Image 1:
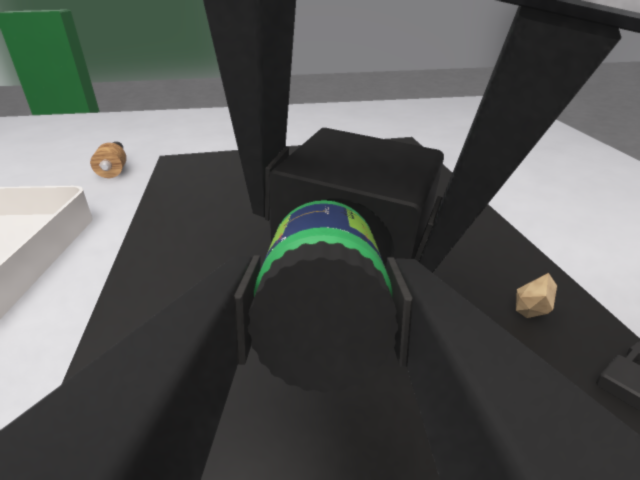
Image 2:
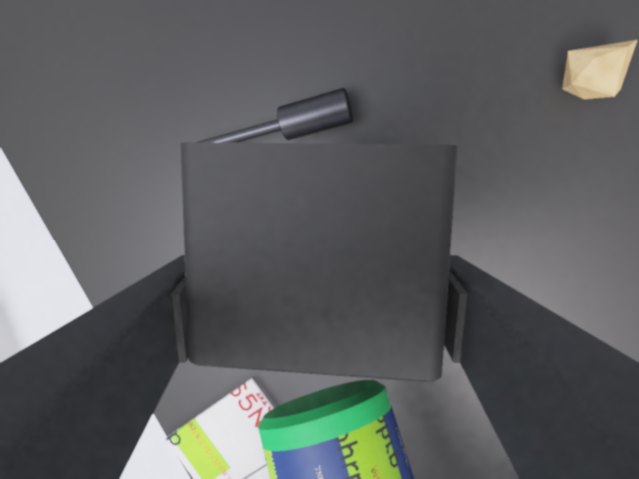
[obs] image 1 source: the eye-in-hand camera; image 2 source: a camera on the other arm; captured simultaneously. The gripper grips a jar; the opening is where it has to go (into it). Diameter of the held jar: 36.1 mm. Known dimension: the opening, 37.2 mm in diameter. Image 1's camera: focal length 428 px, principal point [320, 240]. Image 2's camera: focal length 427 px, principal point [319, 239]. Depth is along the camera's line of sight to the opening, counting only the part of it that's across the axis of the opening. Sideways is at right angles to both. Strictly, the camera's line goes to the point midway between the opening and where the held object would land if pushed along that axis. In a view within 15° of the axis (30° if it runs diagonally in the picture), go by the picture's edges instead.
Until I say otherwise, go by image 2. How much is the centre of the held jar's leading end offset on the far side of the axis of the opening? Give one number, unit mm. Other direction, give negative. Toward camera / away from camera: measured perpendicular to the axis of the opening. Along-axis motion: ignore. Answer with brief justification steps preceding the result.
Image 2: leading end at [319, 397], opening at [333, 336]
Image 1: leading end at [323, 248], opening at [344, 243]
Let g be the gap along the axis, d the offset away from image 2's camera, and s the offset to the right in image 2
s ≈ -3.5 mm
In image 2 it looks 16.5 mm out along the axis: 0.93 g - 0.38 d - 0.01 s = 16.5
In image 1 it looks 5.5 mm out along the axis: 0.63 g + 0.75 d - 0.22 s = 5.5
Solving: g = 15.1 mm, d = -6.4 mm
=> -6.4
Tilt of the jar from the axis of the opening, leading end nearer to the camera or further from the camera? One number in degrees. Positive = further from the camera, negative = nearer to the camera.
+22
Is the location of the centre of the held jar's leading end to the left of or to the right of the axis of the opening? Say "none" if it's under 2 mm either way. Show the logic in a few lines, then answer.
Leading end at [319, 397], opening at [333, 336]
Gap along the axis ≈ 15.2 mm
Pushed straight in, it lands at [320, 345]
Its miss has a component of 12.9 px to the left
Scale that way ≈ 3.65 px/mm
Offset = 12.9 / 3.65 = 3.5 mm
=> left
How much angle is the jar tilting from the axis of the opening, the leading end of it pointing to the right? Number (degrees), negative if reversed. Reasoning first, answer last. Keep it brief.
Leading end at [319, 397]
10 mm back along its center line: [330, 435]
If it were straight, that would be at [319, 431]
The difference has a component of 11.2 px to the right
At about 3.68 px/mm, that's 11.2 / 3.68 = 3.0 mm
Its rear end leans asin(3.0 / 10) = 17° that way, so its leading end points to the left
=> -17
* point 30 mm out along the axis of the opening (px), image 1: [314, 290]
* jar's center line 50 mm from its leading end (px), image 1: [322, 312]
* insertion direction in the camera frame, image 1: [0.38, -0.53, 0.76]
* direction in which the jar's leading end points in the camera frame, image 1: [0.01, -0.29, 0.96]
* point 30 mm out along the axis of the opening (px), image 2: [331, 433]
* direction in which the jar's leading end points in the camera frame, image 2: [-0.28, -0.94, 0.21]
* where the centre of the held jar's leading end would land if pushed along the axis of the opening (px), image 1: [338, 227]
